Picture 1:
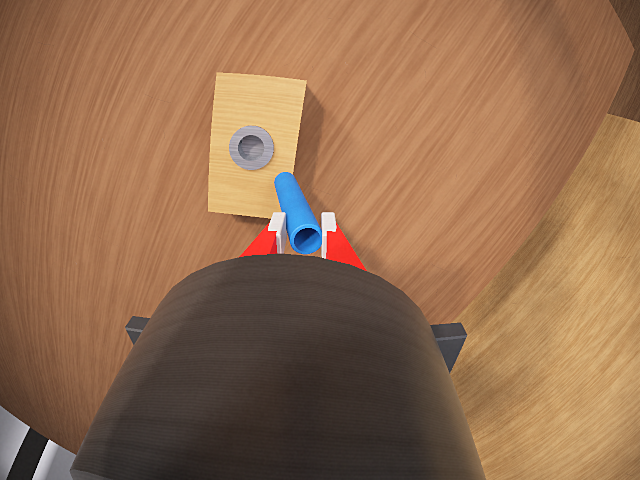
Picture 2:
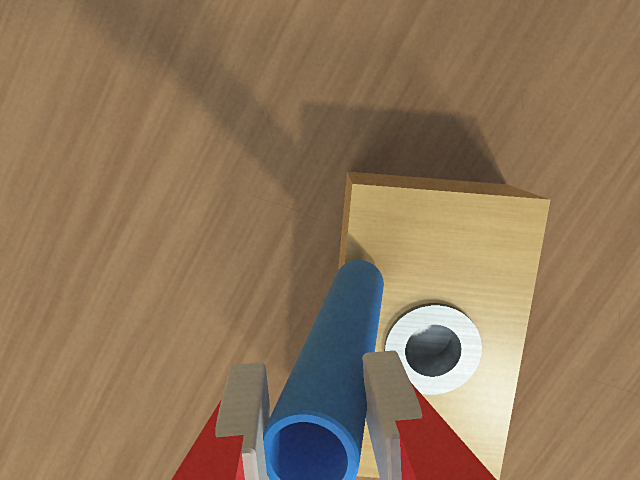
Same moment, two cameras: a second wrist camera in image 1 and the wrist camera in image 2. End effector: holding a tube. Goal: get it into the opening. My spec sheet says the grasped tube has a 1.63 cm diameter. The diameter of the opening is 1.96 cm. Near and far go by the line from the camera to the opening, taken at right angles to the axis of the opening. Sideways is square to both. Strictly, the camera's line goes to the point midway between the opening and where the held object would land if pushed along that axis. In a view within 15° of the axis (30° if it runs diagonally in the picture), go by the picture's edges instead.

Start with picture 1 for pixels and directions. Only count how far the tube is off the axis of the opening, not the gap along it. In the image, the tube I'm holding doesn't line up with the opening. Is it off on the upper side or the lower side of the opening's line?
lower
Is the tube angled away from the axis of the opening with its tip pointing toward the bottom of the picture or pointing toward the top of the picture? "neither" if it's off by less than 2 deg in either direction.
neither
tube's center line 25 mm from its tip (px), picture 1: (289, 193)
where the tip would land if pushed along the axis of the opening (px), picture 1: (285, 181)
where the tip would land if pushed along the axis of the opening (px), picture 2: (358, 282)
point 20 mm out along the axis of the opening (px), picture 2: (446, 379)
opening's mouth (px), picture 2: (433, 351)
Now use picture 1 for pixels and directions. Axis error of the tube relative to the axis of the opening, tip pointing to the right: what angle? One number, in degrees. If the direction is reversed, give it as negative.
-9
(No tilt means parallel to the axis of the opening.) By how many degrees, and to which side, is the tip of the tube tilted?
9° to the left
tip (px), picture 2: (359, 283)
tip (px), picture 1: (285, 182)
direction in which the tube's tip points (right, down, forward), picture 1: [-0.20, -0.46, 0.86]
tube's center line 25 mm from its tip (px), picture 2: (351, 310)
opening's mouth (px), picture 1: (251, 148)
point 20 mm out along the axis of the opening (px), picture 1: (246, 153)
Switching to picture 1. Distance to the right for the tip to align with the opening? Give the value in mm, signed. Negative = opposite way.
-24.2
